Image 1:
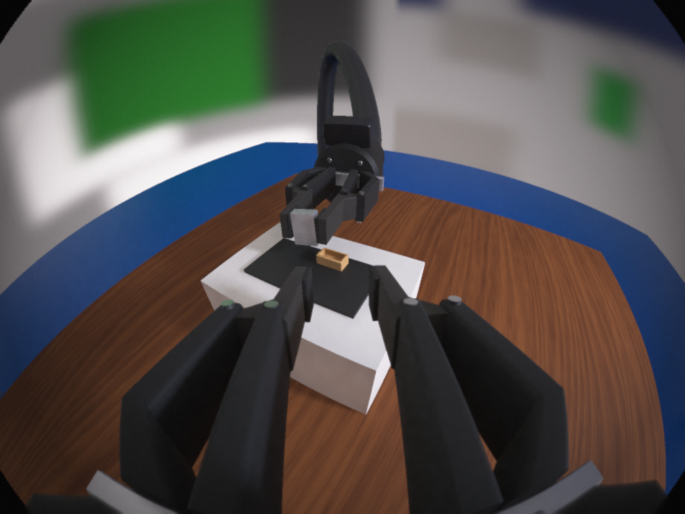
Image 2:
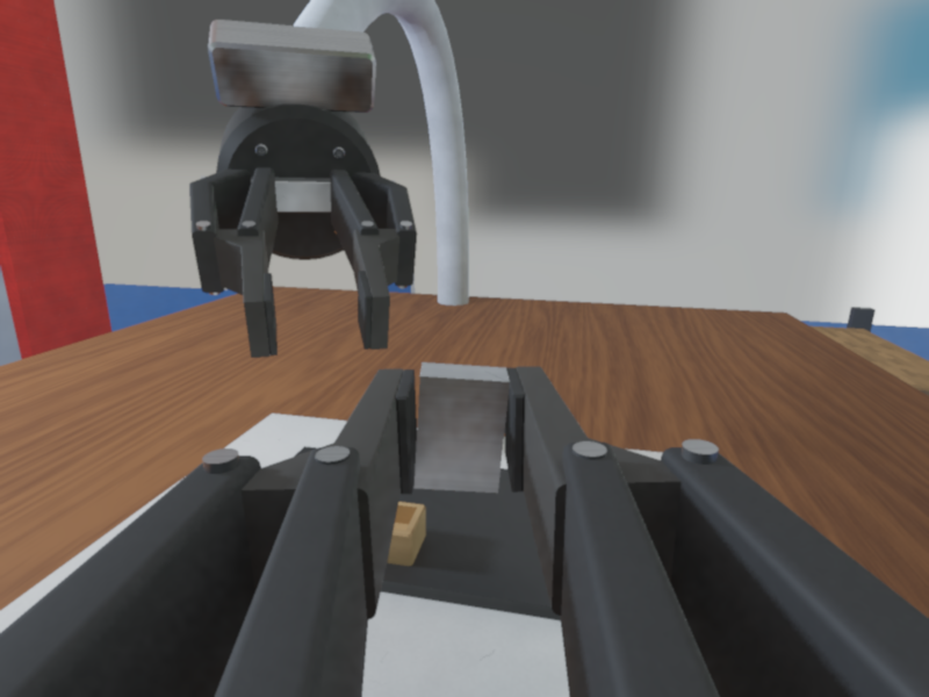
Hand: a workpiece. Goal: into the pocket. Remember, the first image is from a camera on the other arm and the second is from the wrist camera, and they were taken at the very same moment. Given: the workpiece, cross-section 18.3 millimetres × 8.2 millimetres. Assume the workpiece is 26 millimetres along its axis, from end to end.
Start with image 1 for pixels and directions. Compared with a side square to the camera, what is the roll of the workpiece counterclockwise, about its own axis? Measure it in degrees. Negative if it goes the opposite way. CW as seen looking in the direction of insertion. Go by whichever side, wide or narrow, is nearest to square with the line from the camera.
-26.6

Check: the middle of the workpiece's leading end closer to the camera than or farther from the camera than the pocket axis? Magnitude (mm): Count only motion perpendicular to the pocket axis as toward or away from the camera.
Farther, 6.8 mm

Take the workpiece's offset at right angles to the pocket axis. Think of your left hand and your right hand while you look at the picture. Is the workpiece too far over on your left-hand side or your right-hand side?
It's too far over on the left-hand side.

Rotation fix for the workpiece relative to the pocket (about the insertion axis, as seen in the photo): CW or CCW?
CW

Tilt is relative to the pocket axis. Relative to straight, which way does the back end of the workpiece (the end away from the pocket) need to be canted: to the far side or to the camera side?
Camera side
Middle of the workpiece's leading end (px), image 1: (308, 242)
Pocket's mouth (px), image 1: (332, 254)
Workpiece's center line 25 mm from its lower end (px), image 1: (303, 213)
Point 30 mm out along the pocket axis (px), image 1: (331, 220)
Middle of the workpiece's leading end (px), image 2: (456, 480)
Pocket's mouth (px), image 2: (371, 513)
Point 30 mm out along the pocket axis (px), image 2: (366, 389)
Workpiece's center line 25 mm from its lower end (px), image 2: (464, 377)
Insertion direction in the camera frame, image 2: [-0.01, 0.96, 0.28]
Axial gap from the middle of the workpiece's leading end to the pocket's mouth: 8.1 mm
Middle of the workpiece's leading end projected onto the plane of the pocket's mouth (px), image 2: (455, 512)
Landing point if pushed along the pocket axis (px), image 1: (308, 251)
